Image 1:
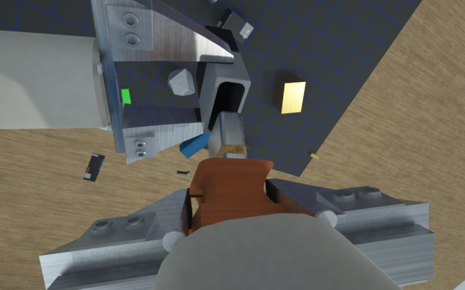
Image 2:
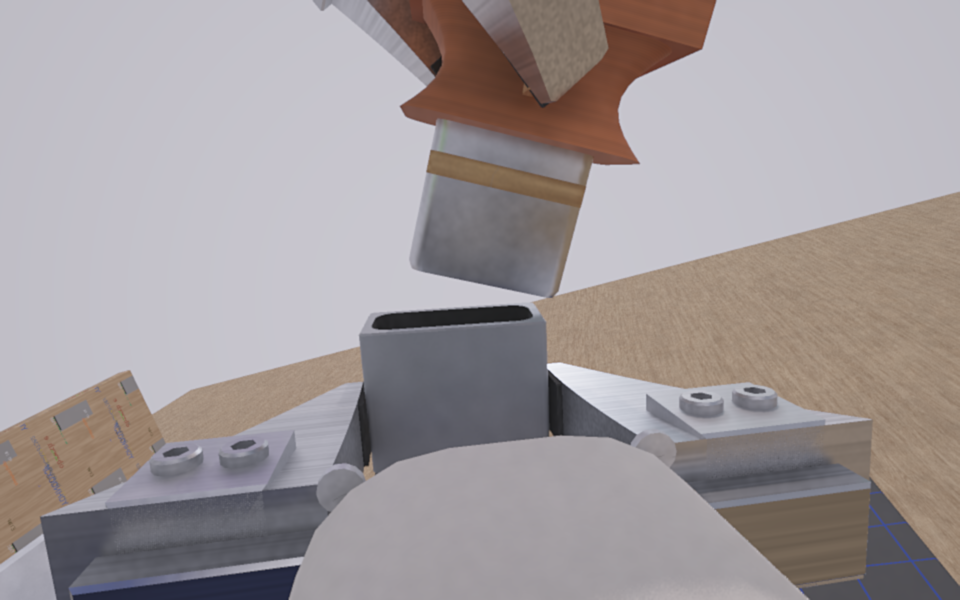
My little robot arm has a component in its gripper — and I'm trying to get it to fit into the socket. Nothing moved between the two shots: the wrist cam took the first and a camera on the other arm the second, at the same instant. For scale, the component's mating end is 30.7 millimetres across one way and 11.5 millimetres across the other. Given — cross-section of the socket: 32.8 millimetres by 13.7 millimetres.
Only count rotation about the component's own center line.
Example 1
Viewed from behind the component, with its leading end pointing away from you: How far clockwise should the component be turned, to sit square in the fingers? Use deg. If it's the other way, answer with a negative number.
-13
